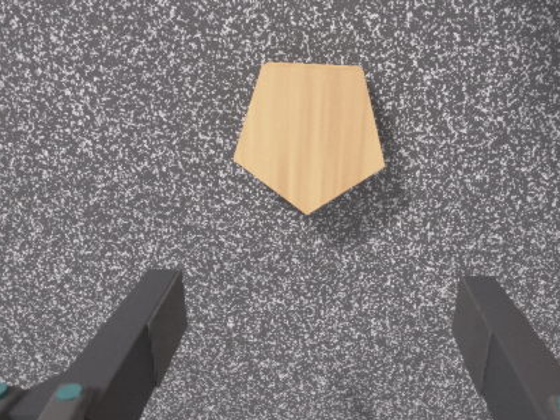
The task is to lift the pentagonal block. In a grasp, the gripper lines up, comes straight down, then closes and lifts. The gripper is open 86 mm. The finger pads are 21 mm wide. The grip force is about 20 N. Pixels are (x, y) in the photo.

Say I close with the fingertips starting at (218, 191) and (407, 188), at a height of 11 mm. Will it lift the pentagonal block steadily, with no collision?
No.
